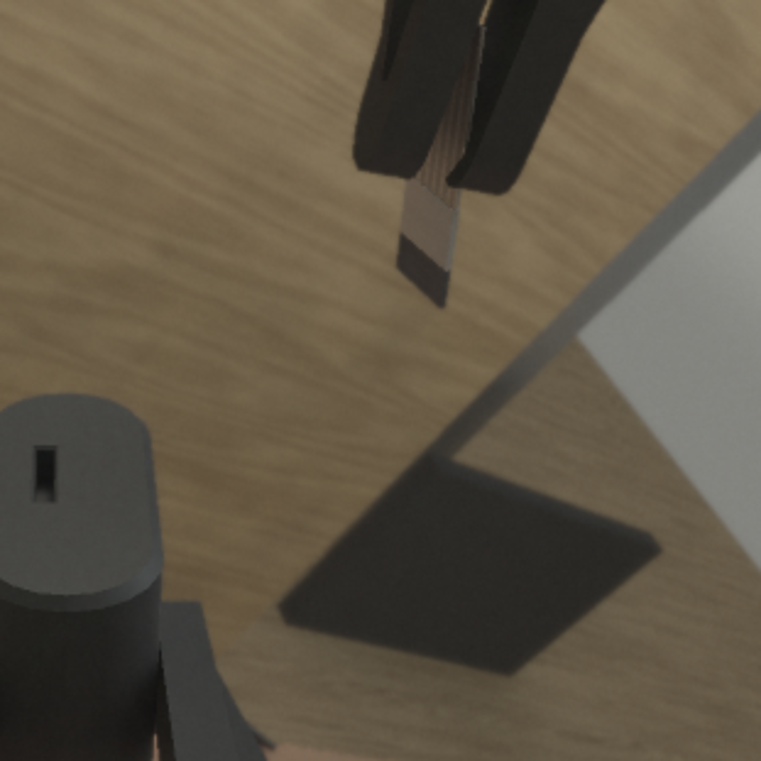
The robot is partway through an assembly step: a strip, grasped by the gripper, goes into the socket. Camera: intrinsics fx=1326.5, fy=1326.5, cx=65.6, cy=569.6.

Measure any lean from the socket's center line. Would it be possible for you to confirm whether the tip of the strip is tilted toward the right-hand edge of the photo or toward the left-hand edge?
It is tilted toward the right-hand edge.

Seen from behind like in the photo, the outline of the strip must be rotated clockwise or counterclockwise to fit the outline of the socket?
clockwise

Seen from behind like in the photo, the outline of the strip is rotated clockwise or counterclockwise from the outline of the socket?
counterclockwise

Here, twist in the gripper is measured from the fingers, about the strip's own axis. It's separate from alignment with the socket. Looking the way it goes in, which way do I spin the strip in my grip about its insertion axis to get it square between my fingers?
Clockwise

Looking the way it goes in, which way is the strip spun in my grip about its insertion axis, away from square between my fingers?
Counterclockwise

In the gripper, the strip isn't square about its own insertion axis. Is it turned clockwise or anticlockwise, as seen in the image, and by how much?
anticlockwise, 19°

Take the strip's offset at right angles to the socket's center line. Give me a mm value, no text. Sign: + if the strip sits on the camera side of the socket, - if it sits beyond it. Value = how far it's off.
-18.9

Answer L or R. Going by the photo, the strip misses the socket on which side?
R

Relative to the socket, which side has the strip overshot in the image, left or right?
Right

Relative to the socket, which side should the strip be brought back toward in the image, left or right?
Left

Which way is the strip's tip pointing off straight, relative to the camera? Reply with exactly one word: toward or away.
away
